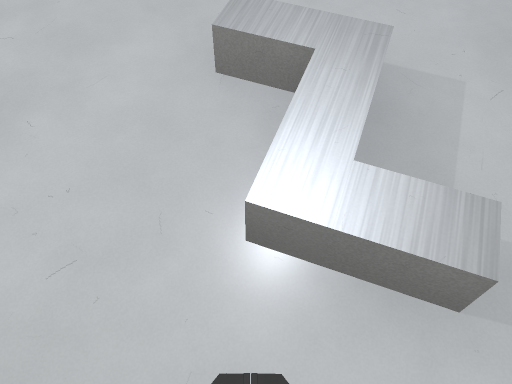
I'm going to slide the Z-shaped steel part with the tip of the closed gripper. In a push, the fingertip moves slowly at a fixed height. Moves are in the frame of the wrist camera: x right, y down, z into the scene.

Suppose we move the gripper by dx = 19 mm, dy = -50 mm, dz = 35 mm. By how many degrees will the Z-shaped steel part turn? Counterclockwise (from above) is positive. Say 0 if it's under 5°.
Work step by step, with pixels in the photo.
The push goes from (250, 378) to (306, 192).
In the photo, it goes mostly up.
The center of mass is at (327, 122). Projected to the push's height, it's at (324, 132).
The push's line passes through the center of mass.
Pushing up, through the center of mass, slides it with almost no turn.
Answer: 0
